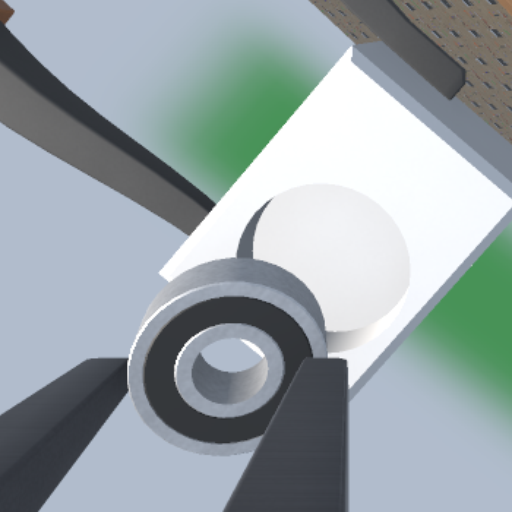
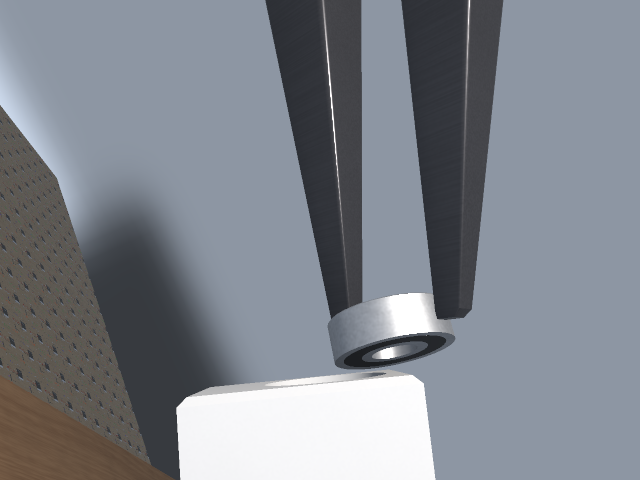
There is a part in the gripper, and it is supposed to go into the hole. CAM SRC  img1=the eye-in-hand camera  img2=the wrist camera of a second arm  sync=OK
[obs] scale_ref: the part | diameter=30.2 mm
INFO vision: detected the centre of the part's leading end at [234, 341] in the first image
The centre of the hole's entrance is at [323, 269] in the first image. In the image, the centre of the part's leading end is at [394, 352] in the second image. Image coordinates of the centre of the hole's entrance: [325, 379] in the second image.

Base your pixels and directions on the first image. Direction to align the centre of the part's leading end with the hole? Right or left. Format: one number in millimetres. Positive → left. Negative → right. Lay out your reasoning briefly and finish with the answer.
Leading end at [234, 341], hole at [323, 269]
Gap along the axis ≈ 5.0 mm
Pushed straight in, it lands at [244, 330]
Its miss has a component of 80.9 px left
Scale that way ≈ 5.72 px/mm
Offset = 80.9 / 5.72 = 14.1 mm
So: -14.1

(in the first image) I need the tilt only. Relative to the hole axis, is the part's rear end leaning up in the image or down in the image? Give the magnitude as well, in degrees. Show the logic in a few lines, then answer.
Leading end at [234, 341]
10 mm back along its center line: [230, 372]
If it were straight, that would be at [213, 366]
The difference has a component of 6.4 px down in the image
At about 6.09 px/mm, that's 6.4 / 6.09 = 1.1 mm
Its rear end leans asin(1.1 / 10) = 6° that way, so its leading end points up in the image
So: 6° down

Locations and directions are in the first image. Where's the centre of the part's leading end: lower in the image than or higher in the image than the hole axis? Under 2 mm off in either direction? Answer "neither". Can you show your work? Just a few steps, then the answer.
Leading end at [234, 341], hole at [323, 269]
Gap along the axis ≈ 5.0 mm
Pushed straight in, it lands at [244, 330]
Its miss has a component of 60.6 px down in the image
Scale that way ≈ 5.53 px/mm
Offset = 60.6 / 5.53 = 11.0 mm
So: lower

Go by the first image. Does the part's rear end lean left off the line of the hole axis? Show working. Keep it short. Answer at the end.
Leading end at [234, 341]
10 mm back along its center line: [230, 372]
If it were straight, that would be at [213, 366]
The difference has a component of 15.4 px right
At about 6.36 px/mm, that's 15.4 / 6.36 = 2.4 mm
Its rear end leans asin(2.4 / 10) = 14° that way, so its leading end points left
So: no

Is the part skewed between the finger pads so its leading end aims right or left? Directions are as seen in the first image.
left

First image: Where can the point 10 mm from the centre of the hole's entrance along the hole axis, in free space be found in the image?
[309, 288]

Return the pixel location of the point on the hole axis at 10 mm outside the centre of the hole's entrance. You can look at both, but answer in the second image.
[321, 338]

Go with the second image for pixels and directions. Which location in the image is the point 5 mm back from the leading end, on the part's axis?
[390, 332]

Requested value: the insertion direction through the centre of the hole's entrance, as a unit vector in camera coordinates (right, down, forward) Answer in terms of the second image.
[0.09, 0.98, -0.17]

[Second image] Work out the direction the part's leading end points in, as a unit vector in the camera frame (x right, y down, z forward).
[0.18, 0.90, -0.41]

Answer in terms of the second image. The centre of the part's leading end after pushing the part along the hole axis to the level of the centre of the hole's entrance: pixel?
[397, 372]
